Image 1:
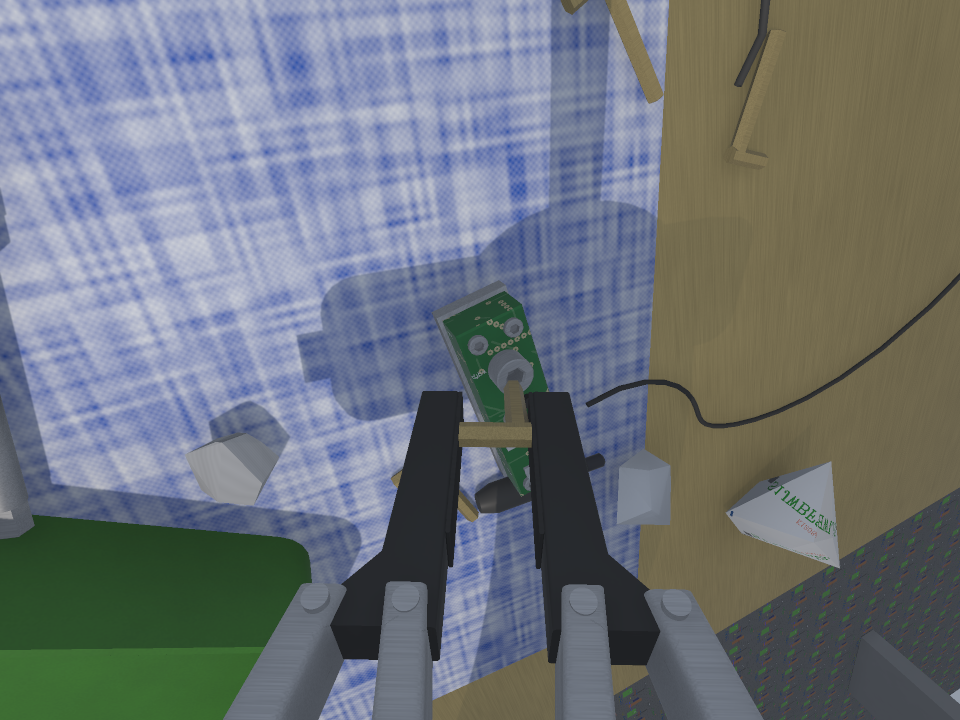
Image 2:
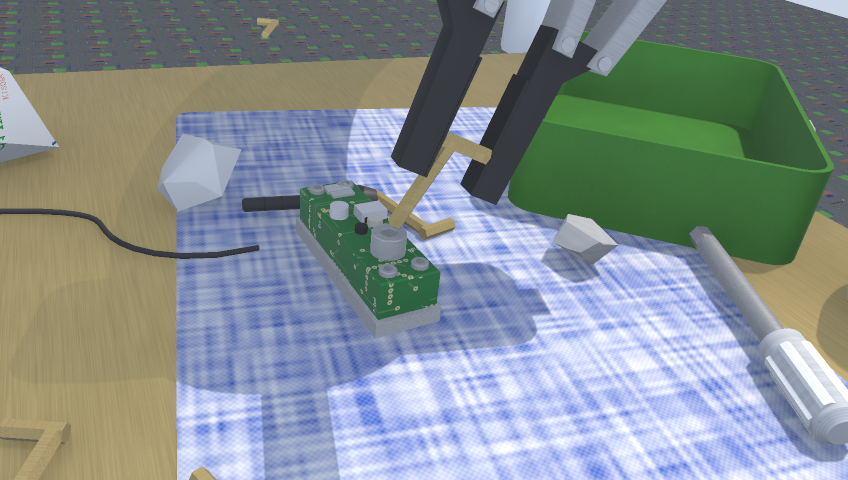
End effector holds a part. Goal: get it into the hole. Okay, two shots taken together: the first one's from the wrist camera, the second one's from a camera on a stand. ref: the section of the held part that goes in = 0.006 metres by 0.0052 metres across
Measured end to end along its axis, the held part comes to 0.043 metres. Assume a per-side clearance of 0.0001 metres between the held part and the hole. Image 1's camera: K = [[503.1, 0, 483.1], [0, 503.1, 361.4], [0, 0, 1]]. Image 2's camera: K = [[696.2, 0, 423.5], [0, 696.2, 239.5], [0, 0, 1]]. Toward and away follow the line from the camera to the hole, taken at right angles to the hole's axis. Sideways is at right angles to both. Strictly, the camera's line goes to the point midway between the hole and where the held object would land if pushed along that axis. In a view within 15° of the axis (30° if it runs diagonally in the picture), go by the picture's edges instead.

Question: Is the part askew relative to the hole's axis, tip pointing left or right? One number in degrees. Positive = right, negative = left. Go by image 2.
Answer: -24
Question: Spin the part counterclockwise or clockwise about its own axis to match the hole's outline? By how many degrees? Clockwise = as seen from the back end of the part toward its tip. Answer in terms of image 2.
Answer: Counterclockwise, 22°
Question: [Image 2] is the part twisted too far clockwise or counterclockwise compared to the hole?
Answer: clockwise
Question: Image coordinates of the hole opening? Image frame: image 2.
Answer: [389, 231]
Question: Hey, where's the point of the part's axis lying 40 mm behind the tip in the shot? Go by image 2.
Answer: [451, 141]
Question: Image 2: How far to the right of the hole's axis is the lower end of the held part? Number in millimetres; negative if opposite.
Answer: +1.6
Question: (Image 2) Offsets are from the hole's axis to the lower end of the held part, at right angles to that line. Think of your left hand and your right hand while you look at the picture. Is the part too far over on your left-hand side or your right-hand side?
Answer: It's too far over on the right-hand side.
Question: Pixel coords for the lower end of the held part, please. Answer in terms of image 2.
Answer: [394, 223]
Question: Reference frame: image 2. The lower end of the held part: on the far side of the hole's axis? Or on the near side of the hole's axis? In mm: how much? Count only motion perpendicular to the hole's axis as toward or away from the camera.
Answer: Far side, 2.4 mm
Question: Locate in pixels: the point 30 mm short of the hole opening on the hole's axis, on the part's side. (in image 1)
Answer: [561, 427]
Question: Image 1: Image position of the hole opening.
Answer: [516, 377]
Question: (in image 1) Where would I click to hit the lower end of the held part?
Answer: [513, 388]
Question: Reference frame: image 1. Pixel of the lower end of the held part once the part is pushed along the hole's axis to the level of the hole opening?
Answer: [510, 384]
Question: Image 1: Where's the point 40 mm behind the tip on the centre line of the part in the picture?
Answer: [518, 434]
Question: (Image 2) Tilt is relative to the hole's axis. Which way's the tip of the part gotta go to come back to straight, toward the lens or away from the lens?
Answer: Toward
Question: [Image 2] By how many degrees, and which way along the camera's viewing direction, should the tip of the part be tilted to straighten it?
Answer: 10° toward the camera
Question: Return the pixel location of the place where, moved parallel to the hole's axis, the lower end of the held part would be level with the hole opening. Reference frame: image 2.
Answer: [394, 229]
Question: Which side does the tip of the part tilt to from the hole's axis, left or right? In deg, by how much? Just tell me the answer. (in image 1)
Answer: Right, 9°
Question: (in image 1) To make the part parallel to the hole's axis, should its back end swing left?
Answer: No
